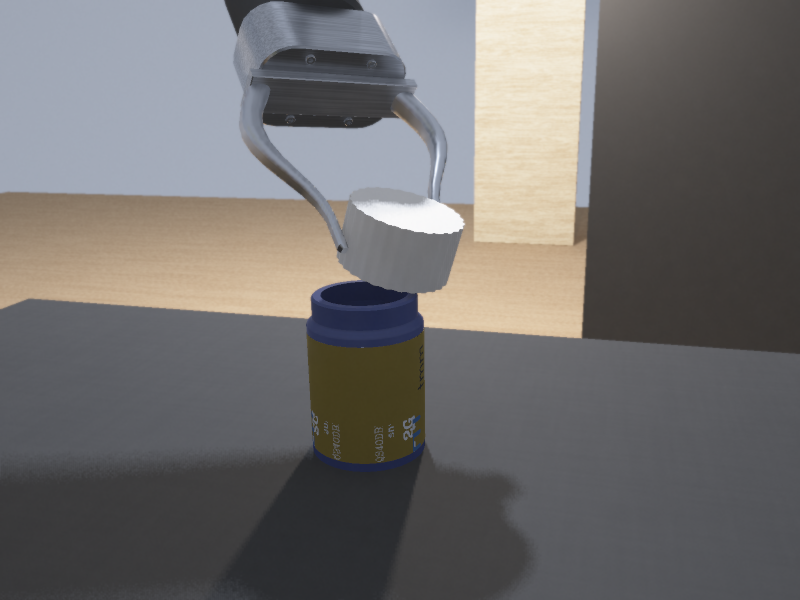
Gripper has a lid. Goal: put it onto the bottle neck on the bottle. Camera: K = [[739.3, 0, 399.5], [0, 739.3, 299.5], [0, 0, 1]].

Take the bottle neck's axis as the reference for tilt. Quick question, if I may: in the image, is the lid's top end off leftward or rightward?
It is off 14° rightward.
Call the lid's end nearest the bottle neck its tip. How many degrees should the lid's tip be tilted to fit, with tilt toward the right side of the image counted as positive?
14°
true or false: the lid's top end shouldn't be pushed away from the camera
false
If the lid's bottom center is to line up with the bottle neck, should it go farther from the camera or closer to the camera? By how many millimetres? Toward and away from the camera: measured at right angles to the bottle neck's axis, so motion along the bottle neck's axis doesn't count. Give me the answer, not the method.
closer, 16 mm
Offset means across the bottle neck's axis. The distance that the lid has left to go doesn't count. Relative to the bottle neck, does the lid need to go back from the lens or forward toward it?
Forward toward the lens, 16 mm.
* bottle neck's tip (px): (364, 293)
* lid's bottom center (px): (392, 266)
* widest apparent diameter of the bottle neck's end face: 102 px
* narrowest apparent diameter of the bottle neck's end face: 28 px
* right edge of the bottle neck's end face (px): (415, 291)
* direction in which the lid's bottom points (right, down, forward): [-0.24, 0.87, 0.42]
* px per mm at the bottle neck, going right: 2.2
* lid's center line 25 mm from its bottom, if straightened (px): (391, 212)
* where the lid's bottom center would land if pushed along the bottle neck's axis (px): (392, 283)
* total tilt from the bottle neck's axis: 17°
